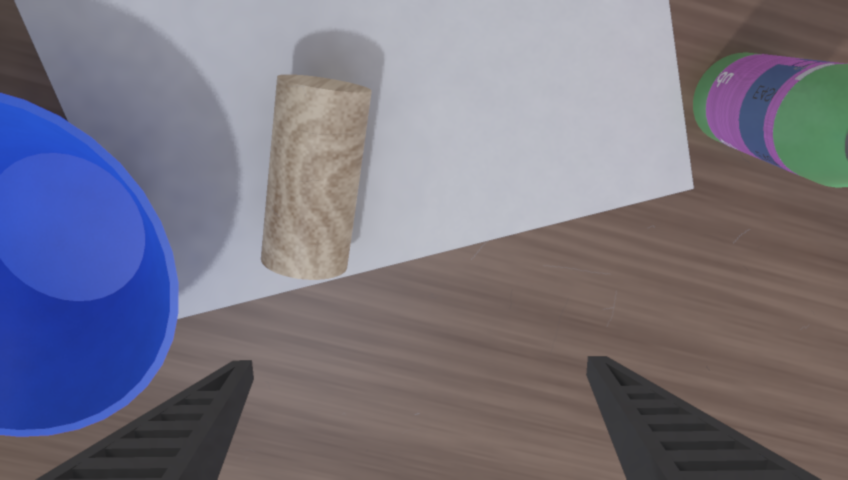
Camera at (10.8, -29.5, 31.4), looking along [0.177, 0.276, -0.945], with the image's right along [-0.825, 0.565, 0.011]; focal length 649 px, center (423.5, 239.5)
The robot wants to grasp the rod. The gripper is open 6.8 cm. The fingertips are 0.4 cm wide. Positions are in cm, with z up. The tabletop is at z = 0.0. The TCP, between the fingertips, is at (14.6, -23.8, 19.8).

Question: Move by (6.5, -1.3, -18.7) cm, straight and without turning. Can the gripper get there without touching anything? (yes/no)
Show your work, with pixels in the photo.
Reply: Path of the gripper's tip: (420, 367) to (292, 218)
Height above the table: 19.8 cm to 1.2 cm
After 16.8 cm, a finger hits the bowl at (172, 262).
Answer: no

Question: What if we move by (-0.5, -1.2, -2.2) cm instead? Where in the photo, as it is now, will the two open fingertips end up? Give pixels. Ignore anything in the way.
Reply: (258, 270) and (556, 267)

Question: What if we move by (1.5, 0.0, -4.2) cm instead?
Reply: (246, 316) and (498, 314)
